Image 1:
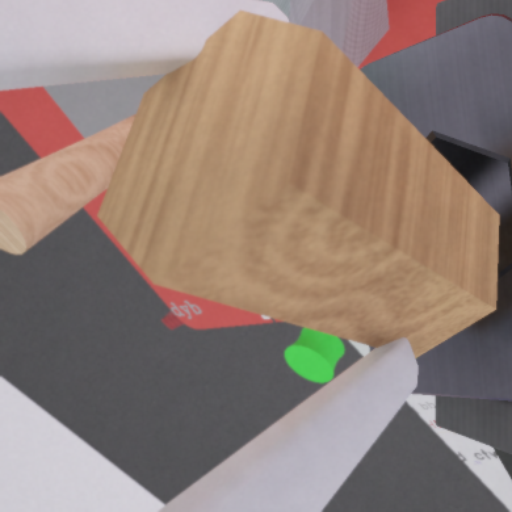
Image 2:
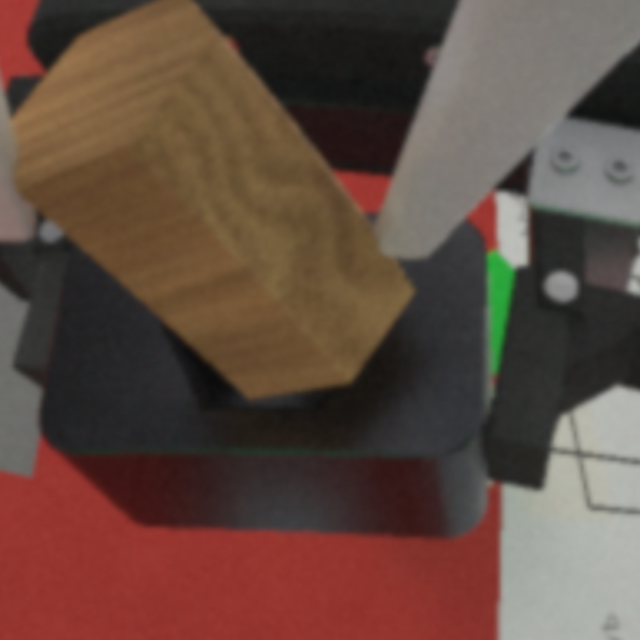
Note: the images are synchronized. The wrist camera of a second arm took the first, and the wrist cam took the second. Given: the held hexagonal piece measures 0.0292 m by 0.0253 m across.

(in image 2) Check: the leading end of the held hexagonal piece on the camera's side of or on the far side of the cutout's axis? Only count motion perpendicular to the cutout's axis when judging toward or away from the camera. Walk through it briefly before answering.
Image 2: leading end at x=313, y=310, cutout at x=269, y=320
Image 1: leading end at x=423, y=264, cutout at x=443, y=220
Let g be the gap along the axis, d the offset away from image 2's camera, and s the offset to the right in image 2
s ≈ 5.9 mm
In image 2 it looks -0.9 mm out along the axis: 0.54 g + 0.84 d - 0.03 s = -0.9
In image 1 it looks 3.0 mm out along the axis: 0.53 g - 0.72 d - 0.45 s = 3.0
Solving: g = 5.1 mm, d = -4.1 mm
=> camera's side
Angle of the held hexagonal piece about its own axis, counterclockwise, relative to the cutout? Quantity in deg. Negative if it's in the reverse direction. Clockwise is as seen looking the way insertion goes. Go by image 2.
-2
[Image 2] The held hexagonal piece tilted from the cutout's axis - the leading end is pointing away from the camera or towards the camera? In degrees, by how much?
towards, 15°
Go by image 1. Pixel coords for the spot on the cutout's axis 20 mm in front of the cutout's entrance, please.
x=365, y=219
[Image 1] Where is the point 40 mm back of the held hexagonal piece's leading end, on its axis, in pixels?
x=232, y=148
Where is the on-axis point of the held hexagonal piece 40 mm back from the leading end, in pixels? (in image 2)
x=122, y=106
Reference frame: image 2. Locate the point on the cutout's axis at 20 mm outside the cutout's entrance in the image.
x=232, y=240
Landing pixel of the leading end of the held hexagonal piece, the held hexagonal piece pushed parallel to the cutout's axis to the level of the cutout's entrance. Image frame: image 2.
x=319, y=329
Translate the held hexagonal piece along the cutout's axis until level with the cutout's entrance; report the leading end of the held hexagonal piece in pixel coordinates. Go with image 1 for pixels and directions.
x=440, y=262
